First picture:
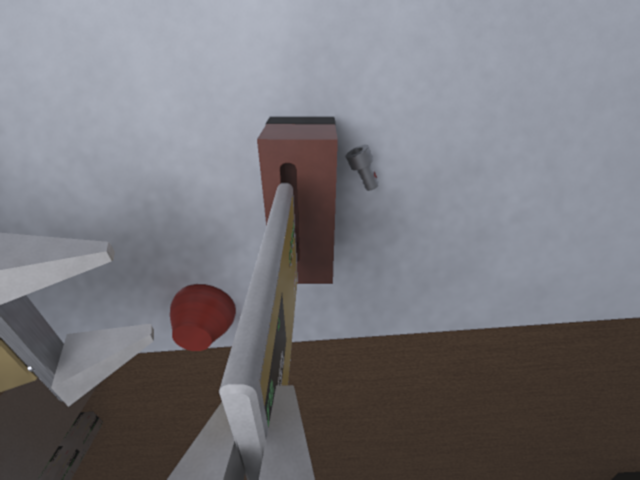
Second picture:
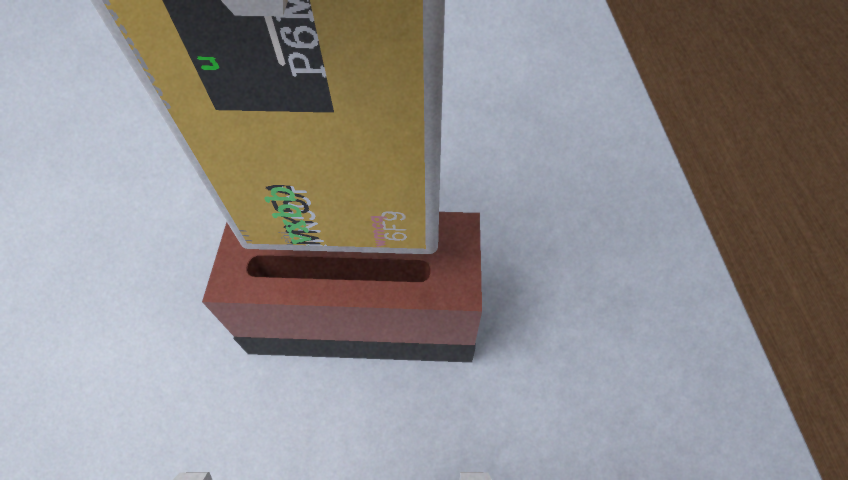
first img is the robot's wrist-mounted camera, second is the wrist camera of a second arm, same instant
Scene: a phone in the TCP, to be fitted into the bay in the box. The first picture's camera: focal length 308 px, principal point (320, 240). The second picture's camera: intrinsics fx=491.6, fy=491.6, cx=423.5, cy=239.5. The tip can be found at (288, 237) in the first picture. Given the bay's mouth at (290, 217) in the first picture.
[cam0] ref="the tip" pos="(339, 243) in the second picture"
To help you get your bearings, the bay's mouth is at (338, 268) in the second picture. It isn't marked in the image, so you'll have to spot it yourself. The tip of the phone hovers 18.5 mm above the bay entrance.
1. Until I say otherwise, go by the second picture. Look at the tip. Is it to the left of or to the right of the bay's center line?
right

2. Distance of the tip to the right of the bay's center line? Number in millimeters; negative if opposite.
3.2
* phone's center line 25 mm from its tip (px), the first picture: (284, 263)
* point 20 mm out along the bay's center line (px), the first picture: (288, 234)
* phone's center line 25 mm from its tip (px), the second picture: (327, 201)
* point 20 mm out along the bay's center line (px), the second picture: (329, 240)
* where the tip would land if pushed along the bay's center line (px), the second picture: (347, 268)
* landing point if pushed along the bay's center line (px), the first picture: (291, 222)
